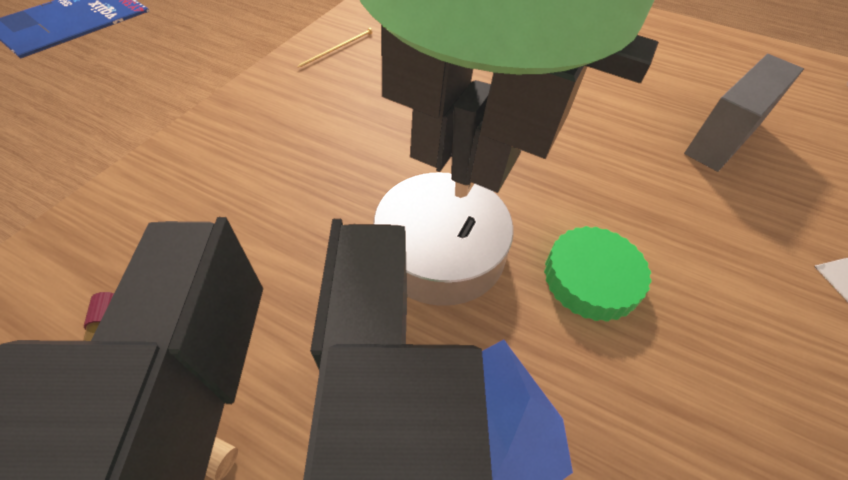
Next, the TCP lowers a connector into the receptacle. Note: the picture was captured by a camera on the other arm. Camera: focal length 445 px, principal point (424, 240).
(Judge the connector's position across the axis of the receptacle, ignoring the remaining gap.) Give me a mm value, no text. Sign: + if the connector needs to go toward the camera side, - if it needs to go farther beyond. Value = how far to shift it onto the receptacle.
-6
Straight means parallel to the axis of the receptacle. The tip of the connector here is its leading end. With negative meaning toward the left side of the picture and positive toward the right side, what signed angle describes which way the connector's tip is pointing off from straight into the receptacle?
+3°
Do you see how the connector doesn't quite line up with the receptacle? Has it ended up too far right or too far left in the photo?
It's ended up too far left.
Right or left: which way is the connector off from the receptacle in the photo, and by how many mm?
Left, 3 mm
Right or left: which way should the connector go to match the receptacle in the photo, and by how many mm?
Right, 3 mm
